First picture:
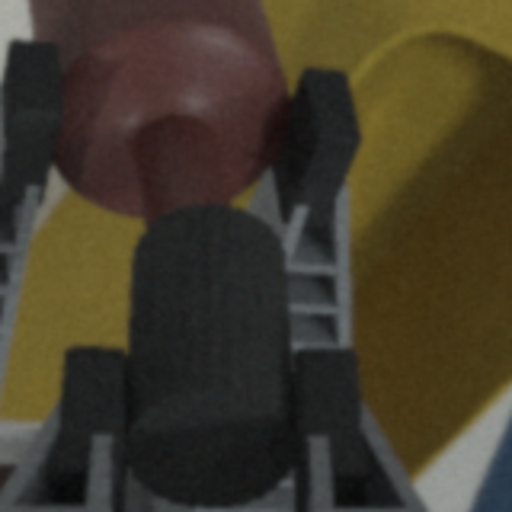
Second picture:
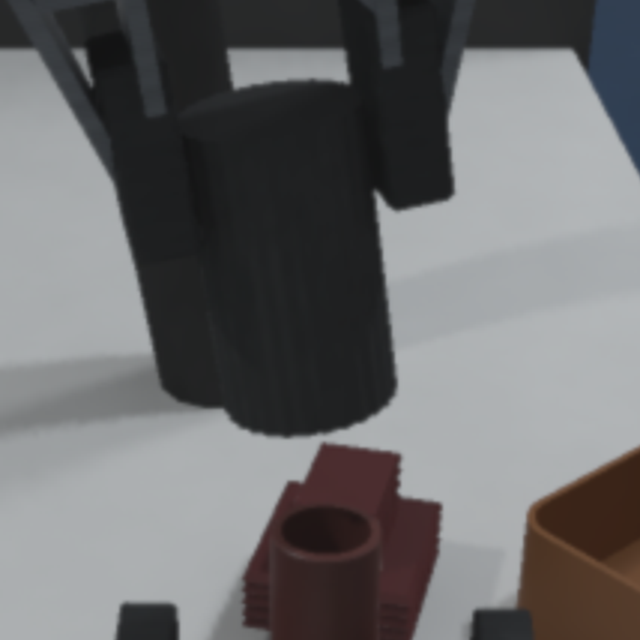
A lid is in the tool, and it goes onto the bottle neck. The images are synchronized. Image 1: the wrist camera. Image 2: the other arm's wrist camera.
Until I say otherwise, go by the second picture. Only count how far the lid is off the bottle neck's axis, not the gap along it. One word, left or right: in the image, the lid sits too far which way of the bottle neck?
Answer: left
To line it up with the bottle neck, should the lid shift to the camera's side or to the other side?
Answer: the camera's side
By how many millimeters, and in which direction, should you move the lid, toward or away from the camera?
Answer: 7.2 mm toward the camera
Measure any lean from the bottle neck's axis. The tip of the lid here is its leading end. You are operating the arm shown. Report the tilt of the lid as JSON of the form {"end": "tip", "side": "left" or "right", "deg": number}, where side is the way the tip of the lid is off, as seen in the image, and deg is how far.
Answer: {"end": "tip", "side": "right", "deg": 8}
